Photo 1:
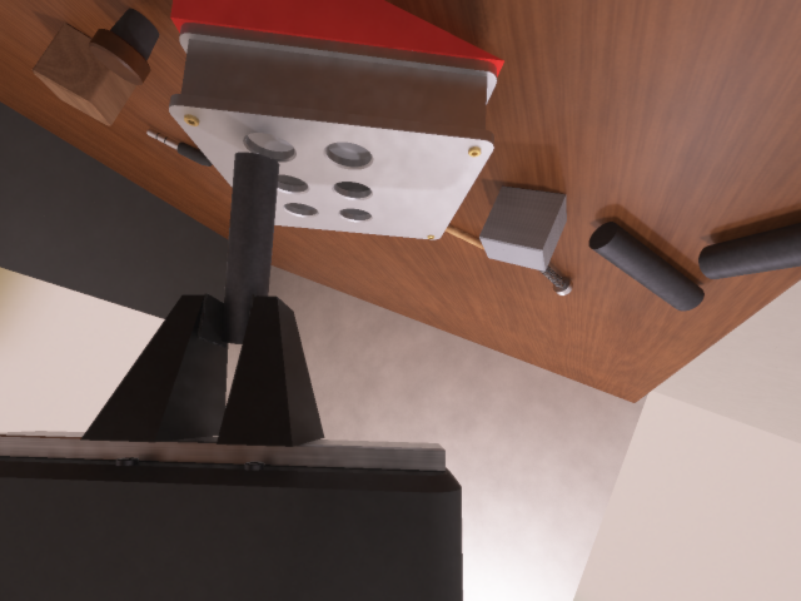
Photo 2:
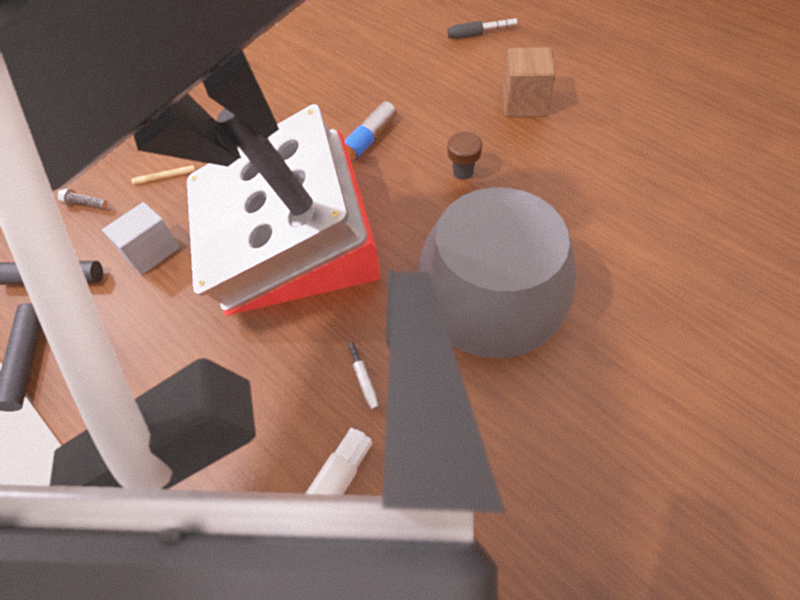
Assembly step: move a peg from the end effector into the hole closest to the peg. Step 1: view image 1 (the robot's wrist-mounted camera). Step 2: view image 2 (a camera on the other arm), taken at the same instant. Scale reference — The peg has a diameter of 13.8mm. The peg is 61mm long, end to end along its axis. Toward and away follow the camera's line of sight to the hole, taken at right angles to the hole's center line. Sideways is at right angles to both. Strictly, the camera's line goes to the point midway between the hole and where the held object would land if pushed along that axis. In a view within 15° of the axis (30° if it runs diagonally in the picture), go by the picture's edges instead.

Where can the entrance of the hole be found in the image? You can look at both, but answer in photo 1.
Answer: (270, 148)
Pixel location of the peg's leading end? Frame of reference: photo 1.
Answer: (257, 160)
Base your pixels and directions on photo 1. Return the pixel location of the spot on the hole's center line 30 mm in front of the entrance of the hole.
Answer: (260, 235)
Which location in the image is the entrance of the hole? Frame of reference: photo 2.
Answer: (300, 214)
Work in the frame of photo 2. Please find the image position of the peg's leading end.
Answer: (301, 206)
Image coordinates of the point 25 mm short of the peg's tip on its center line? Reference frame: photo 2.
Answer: (275, 170)
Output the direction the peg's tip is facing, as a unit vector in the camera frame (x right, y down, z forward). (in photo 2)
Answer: [0.41, 0.57, 0.71]
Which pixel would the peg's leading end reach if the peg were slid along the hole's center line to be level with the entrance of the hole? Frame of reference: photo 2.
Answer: (306, 210)
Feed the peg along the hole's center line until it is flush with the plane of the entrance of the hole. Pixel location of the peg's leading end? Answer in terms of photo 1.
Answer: (259, 148)
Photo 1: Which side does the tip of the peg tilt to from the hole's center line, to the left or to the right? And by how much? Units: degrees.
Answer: 2° left
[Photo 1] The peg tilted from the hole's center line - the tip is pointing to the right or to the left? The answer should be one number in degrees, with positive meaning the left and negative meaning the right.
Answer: +2
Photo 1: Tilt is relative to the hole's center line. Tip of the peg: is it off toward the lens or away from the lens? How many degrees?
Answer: Toward the lens, 11°
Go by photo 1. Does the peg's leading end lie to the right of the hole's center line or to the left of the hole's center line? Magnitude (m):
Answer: 0.0035 m left
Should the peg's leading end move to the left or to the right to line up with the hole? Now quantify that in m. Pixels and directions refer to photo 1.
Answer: 0.0035 m right
